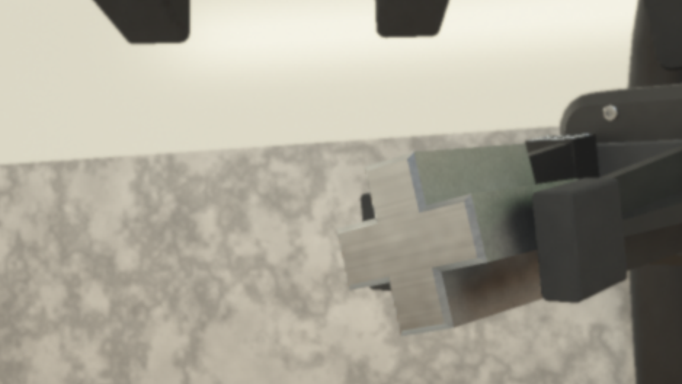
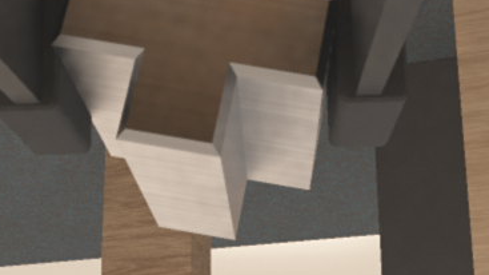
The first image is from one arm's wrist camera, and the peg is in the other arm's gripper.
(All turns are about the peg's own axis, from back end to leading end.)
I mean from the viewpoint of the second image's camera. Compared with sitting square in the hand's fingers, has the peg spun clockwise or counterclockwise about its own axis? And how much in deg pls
Clockwise, 12 degrees
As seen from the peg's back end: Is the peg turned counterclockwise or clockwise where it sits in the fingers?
Clockwise
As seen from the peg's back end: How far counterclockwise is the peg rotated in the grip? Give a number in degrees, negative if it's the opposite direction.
-12
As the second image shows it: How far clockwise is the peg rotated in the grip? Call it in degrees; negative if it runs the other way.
12
